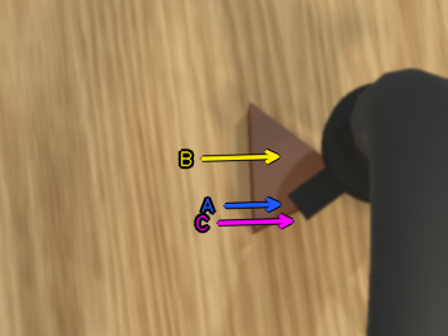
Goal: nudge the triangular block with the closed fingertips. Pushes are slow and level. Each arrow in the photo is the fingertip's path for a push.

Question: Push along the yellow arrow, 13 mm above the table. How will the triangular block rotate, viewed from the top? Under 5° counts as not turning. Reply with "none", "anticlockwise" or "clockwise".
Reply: clockwise
